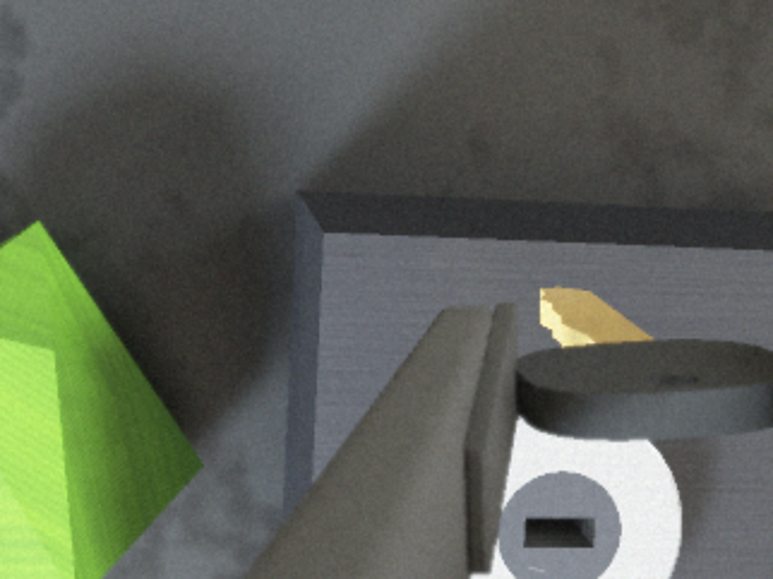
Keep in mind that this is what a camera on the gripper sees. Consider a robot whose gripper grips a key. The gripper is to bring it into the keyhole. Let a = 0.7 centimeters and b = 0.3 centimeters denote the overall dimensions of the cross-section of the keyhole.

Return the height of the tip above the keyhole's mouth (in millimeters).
2
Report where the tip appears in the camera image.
(550, 300)
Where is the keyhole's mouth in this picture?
(559, 532)
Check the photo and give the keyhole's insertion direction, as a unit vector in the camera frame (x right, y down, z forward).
[-0.23, -0.15, 0.96]
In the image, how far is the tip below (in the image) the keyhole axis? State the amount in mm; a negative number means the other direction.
-23
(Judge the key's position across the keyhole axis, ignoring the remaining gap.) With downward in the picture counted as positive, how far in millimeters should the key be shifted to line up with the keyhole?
+23 mm
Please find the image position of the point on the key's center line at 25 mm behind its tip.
(604, 346)
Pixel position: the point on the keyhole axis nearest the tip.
(563, 538)
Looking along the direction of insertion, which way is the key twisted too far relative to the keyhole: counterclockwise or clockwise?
counterclockwise
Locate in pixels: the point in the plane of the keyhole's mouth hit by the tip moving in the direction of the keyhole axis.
(546, 297)
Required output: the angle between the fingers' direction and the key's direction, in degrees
16
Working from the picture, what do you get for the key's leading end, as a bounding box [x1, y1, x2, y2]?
[539, 287, 560, 312]
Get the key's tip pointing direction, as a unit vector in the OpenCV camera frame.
[-0.23, -0.15, 0.96]
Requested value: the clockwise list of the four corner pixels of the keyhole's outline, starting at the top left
(525, 517), (595, 518), (593, 547), (523, 547)
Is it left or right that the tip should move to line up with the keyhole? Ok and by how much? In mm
1 mm right
